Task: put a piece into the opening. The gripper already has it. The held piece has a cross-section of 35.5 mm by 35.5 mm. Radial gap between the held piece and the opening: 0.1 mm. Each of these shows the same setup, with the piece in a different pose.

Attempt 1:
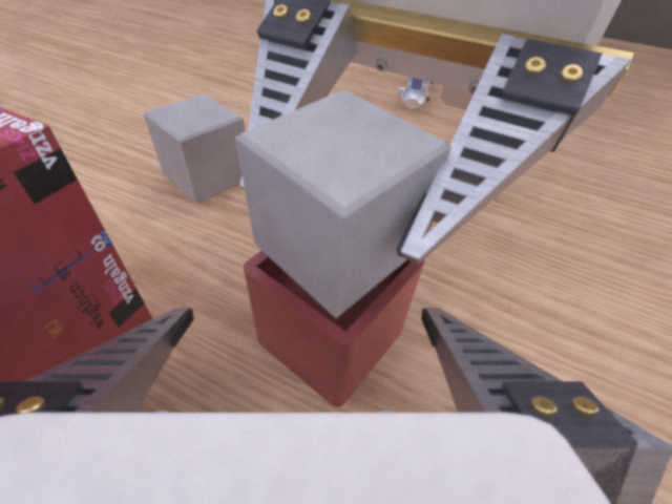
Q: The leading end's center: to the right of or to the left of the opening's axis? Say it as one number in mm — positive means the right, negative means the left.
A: 0
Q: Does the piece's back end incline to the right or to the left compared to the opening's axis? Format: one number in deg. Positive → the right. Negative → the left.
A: 0
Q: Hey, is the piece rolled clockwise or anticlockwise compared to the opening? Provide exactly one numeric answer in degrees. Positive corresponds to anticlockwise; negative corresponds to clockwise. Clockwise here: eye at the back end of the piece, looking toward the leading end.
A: -7
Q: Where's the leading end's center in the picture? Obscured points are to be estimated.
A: (337, 248)

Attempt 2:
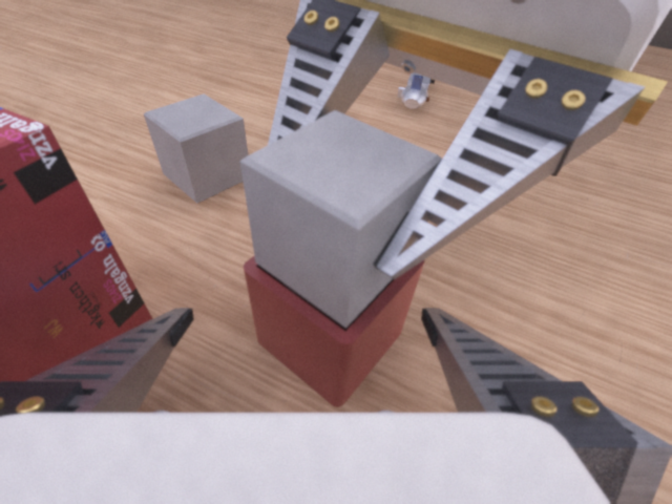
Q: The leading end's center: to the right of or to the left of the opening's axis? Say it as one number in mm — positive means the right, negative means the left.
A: 0
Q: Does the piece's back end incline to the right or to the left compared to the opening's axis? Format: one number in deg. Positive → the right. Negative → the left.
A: 0
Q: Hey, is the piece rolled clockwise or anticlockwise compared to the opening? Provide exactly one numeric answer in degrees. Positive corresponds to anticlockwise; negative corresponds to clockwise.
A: 0
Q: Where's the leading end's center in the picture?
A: (336, 261)

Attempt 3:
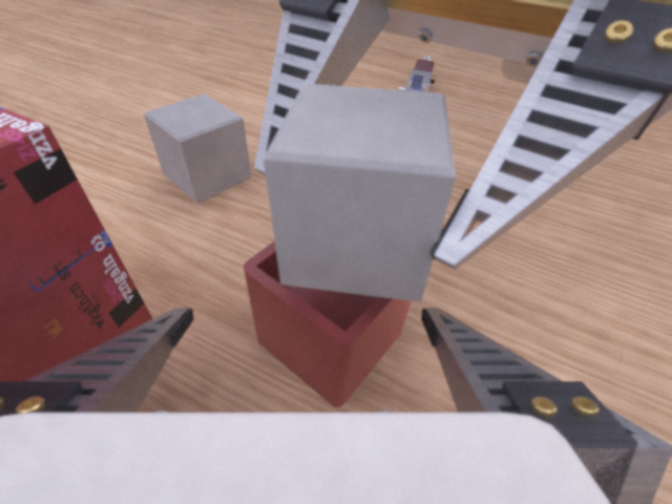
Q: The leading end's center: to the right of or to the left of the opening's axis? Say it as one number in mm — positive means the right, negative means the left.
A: 6
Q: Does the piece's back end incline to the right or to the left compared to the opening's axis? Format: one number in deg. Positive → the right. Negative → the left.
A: -3
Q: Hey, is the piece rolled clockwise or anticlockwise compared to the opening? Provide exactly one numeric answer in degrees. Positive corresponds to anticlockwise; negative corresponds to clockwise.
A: 30
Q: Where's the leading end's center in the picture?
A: (357, 247)

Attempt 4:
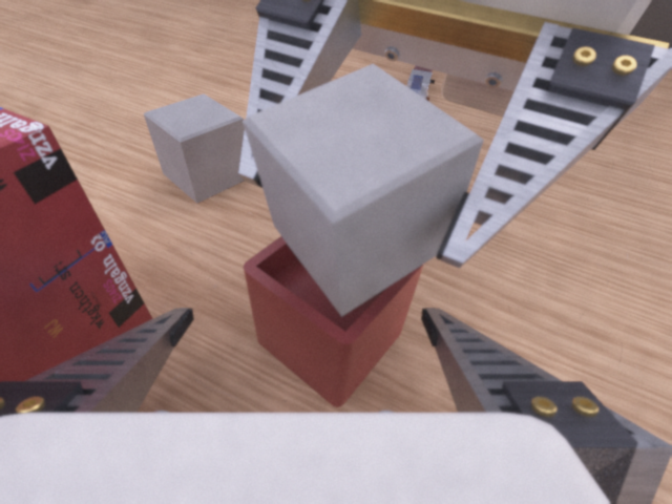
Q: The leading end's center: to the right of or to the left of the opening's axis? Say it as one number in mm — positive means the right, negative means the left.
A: 6
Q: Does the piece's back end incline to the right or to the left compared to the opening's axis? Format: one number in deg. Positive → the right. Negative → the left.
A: -5
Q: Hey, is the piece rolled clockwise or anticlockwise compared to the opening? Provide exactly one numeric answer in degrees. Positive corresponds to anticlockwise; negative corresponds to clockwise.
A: -17
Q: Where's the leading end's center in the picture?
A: (358, 239)

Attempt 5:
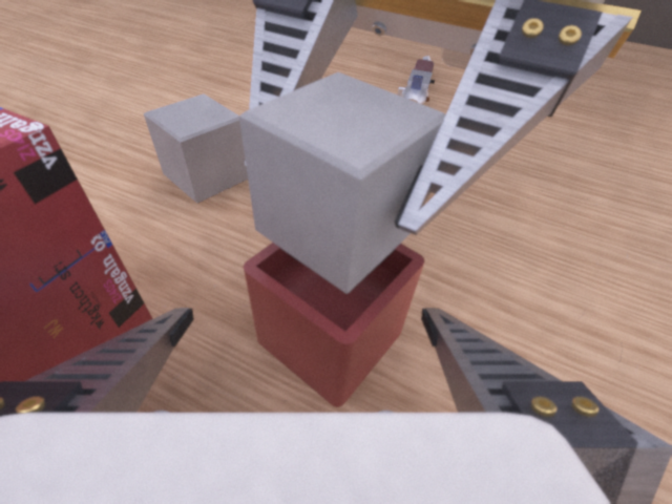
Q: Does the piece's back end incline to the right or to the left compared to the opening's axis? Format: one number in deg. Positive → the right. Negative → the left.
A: 0
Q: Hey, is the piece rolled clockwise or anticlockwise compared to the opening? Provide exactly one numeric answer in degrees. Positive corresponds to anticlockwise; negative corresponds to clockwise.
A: -1
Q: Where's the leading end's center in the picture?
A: (338, 231)

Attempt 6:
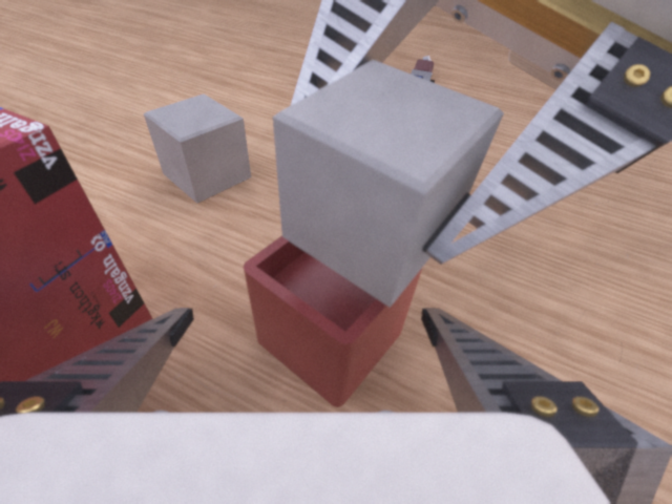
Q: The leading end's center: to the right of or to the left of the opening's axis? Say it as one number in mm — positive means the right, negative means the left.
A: 9
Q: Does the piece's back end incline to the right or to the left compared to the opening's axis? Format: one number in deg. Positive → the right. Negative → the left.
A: 1
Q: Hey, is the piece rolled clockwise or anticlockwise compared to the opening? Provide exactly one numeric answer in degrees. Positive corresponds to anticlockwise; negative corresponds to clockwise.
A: 1
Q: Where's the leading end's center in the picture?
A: (370, 234)

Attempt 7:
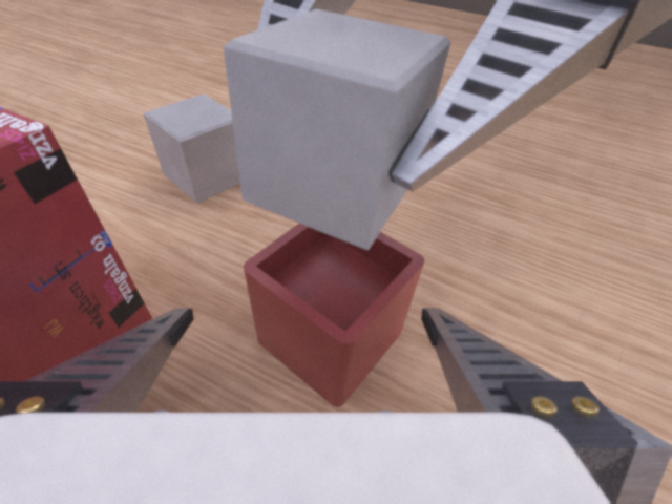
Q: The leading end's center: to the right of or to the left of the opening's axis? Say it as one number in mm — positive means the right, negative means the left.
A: -2
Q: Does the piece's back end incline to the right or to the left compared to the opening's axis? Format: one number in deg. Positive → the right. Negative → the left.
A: 1
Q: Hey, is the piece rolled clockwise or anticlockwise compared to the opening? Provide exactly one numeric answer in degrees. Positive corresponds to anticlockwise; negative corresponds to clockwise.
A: 12
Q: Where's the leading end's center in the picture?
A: (334, 191)

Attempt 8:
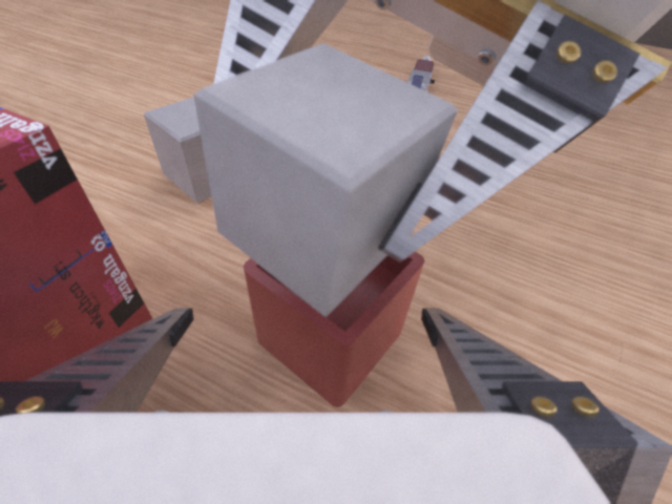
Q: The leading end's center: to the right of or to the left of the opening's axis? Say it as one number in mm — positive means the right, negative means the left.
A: -6
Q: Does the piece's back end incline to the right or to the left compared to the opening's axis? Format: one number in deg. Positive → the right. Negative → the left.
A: 4
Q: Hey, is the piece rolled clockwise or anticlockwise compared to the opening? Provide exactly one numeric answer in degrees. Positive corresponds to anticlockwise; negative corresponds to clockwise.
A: 0
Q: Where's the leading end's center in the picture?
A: (317, 235)
